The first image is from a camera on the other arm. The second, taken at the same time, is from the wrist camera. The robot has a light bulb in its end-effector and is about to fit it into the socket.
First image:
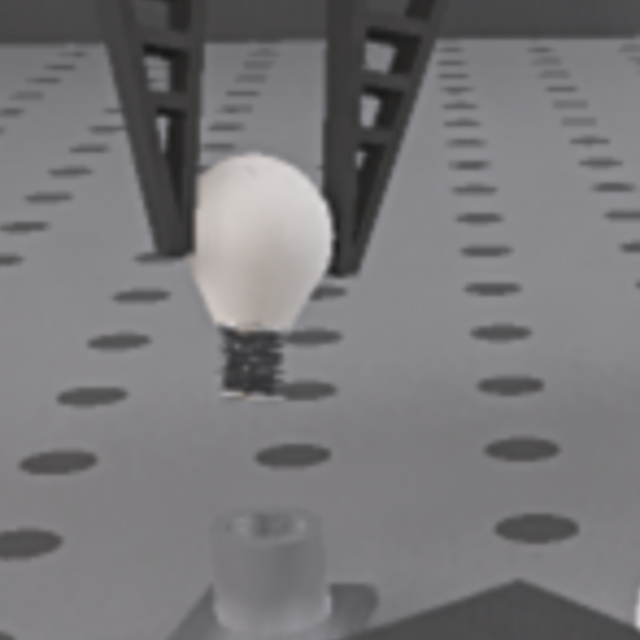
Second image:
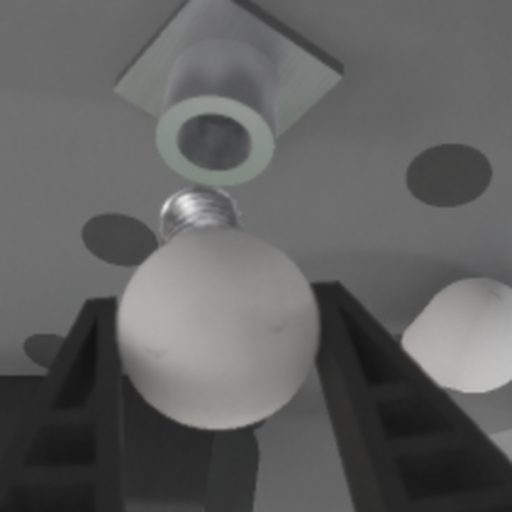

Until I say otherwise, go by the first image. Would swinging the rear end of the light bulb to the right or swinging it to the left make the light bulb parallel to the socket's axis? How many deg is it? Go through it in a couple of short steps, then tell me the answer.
Leading end at (249, 400)
30 mm back along its center line: (257, 214)
If it were straight, that would be at (233, 216)
The difference has a component of 24.5 px to the right
At about 6.22 px/mm, that's 24.5 / 6.22 = 3.9 mm
Its rear end leans asin(3.9 / 30) = 7° that way, so its leading end points to the left
=> left, 7°
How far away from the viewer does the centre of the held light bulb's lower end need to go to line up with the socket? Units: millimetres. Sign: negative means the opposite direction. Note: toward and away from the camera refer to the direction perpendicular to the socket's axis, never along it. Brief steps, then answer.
The first image: leading end at (249, 400), socket at (266, 525)
The second image: leading end at (199, 216), socket at (214, 142)
Let g be the gap along the axis, d the offset away from the first image's camera, and s the offset to the right in the first image
s ≈ -0.9 mm
In the first image it looks 20.8 mm out along the axis: 0.94 g + 0.34 d = 20.8
In the second image it looks 11.2 mm out along the axis: 0.67 g - 0.73 d + 0.13 s = 11.2
Solving: g = 20.8 mm, d = 3.6 mm
=> -3.6
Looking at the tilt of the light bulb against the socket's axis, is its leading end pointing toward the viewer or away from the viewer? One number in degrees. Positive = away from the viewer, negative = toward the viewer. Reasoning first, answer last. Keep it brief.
If it were straight, the light bulb would be seen about 74° from end-on
It's seen about 92° from end-on
Its rear end leans 92 - 74 = 18° away from the viewer, so its leading end points toward the viewer
=> -18
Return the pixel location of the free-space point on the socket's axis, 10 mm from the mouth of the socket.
(261, 469)
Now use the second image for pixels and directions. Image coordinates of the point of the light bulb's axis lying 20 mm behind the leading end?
(212, 297)
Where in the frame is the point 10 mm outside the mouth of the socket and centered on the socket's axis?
(206, 184)
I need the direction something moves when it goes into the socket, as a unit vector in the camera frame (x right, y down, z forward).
[0.17, -0.60, 0.78]
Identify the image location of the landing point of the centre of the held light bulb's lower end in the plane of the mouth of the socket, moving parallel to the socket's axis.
(216, 126)
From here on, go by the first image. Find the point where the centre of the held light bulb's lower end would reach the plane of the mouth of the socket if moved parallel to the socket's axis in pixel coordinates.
(260, 518)
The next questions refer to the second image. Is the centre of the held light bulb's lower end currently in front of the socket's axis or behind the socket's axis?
in front
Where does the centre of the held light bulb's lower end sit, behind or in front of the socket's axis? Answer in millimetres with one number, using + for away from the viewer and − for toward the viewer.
-3.7
